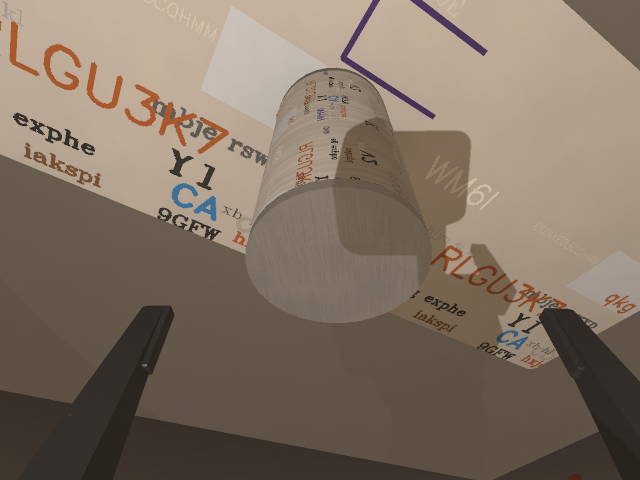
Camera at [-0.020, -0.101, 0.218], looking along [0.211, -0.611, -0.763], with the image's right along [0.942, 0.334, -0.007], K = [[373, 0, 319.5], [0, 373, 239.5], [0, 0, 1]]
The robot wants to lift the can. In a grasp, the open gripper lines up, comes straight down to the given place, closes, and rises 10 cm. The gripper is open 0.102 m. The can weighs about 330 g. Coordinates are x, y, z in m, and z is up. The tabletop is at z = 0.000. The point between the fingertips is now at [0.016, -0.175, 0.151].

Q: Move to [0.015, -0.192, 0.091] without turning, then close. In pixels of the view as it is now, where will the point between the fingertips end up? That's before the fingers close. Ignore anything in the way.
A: [330, 222]

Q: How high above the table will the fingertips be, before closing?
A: 0.091 m

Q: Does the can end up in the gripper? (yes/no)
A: yes

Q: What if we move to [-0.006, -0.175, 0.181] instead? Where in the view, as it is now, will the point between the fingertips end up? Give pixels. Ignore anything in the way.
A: [265, 400]

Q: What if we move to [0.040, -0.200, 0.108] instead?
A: [379, 277]

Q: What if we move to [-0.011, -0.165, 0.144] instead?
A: [272, 243]

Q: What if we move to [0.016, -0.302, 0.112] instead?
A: [263, 389]

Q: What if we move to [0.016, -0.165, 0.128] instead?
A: [365, 231]

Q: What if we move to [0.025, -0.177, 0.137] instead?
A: [376, 283]

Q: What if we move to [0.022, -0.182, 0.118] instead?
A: [358, 253]
